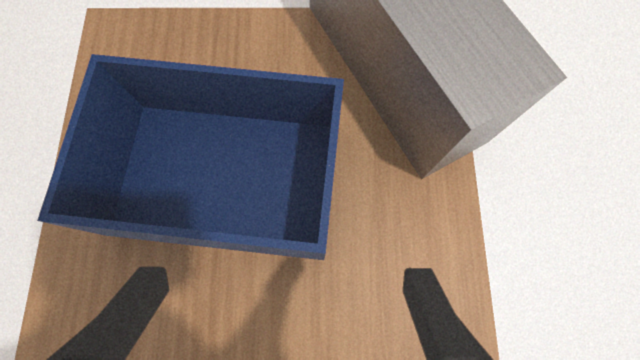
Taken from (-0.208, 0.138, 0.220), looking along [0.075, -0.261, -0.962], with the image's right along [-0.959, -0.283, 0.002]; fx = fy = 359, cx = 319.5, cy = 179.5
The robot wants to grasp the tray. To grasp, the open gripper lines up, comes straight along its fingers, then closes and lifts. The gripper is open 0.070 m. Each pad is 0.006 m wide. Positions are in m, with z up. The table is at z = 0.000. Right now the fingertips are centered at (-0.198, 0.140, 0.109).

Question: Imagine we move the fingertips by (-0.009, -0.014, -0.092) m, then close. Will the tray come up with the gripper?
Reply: No.

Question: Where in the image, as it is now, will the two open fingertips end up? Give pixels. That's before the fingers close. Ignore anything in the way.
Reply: (260, 258) and (386, 259)

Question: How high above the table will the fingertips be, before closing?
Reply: 0.017 m
